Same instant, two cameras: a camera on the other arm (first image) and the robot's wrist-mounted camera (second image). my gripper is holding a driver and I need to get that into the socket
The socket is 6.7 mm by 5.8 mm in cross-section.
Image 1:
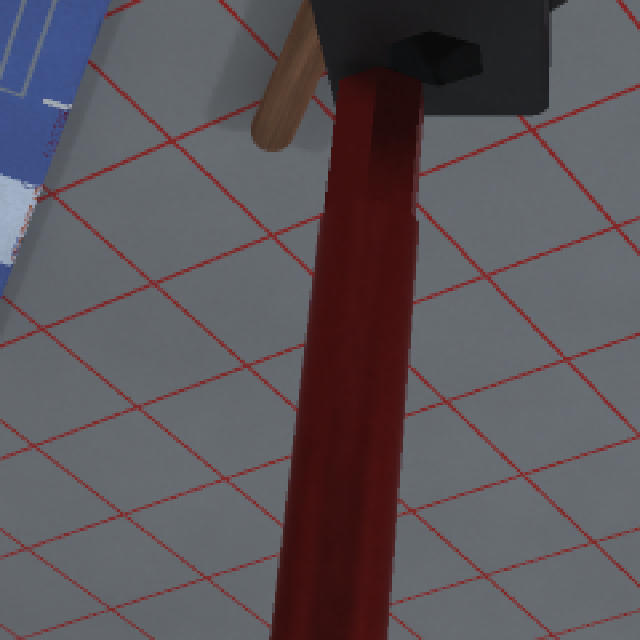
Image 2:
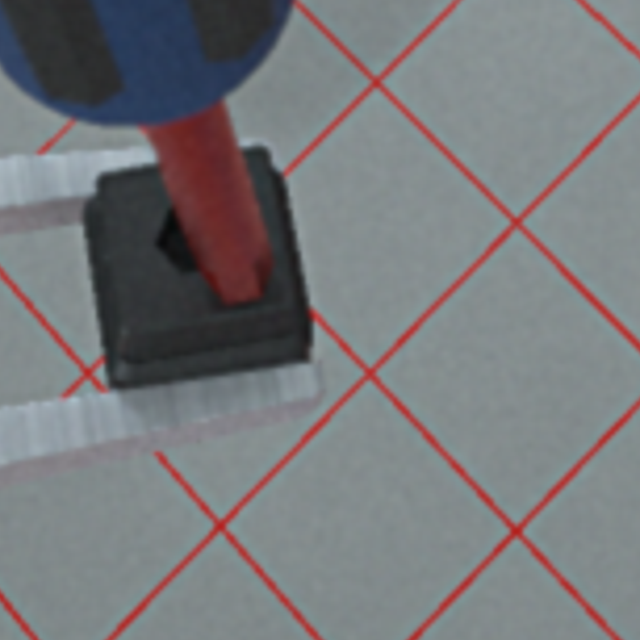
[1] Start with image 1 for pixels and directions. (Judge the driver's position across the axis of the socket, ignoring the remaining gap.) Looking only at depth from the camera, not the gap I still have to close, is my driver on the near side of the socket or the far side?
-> It's on the far side.
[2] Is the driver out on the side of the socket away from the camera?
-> Yes
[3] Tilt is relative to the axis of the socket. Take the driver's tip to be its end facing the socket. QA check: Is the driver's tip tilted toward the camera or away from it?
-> The tip is tilted 5° away from the camera.
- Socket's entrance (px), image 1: (434, 59)
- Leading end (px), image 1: (382, 89)
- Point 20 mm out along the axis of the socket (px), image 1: (415, 367)
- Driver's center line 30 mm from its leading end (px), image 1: (337, 555)
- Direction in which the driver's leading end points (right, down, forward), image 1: [0.00, -0.76, 0.65]
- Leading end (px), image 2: (239, 270)
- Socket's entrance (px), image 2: (195, 237)
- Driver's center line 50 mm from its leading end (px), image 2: (167, 64)
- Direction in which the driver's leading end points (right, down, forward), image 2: [0.10, 0.48, 0.87]
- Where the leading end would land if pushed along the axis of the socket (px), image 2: (239, 272)
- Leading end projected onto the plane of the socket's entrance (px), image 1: (383, 84)
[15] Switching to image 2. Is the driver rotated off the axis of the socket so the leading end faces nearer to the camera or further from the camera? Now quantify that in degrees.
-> Further, 1°
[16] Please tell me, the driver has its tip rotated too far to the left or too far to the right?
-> Too far to the right.
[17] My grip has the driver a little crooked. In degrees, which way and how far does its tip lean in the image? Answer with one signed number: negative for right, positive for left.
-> -5°
